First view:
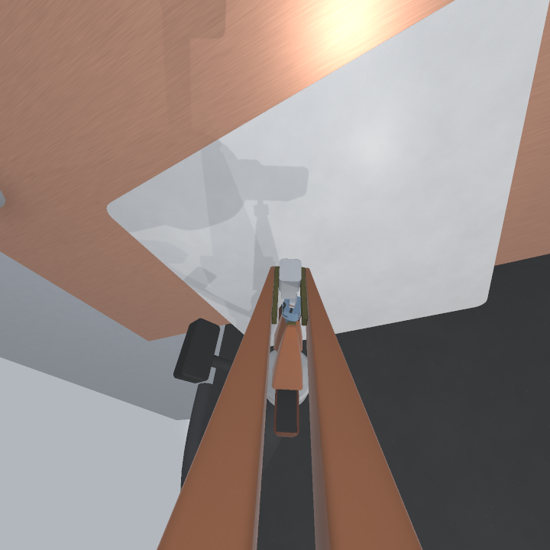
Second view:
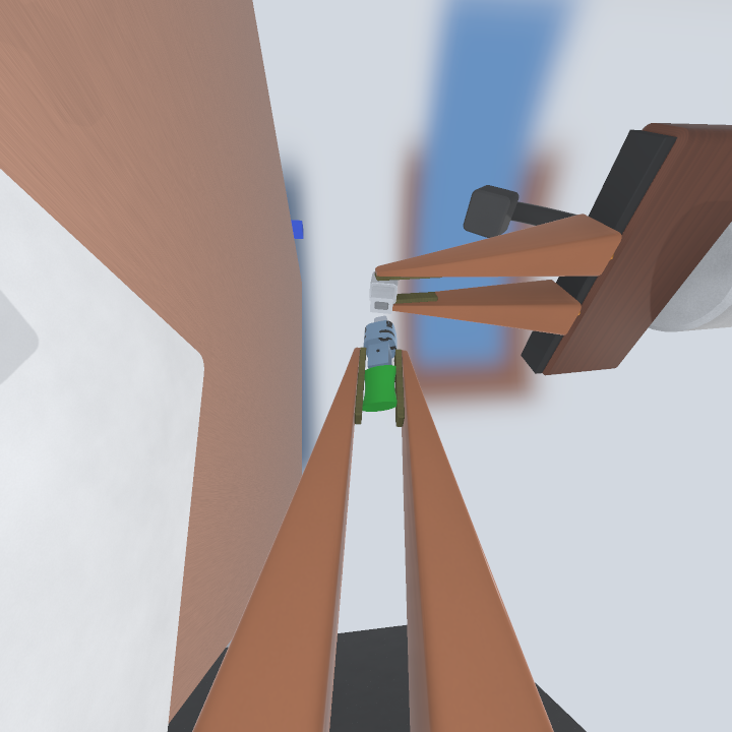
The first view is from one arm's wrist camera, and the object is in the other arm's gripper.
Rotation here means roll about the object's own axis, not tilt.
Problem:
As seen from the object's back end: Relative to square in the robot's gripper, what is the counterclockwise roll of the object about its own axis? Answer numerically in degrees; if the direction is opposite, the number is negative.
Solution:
18
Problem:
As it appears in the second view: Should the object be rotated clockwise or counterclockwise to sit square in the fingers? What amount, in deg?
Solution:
18° clockwise
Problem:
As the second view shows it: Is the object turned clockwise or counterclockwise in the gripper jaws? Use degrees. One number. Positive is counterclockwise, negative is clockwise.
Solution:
18
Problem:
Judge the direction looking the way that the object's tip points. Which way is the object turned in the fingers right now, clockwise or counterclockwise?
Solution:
Counterclockwise
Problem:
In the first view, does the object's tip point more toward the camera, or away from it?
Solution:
Toward
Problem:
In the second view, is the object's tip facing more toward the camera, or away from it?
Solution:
Away
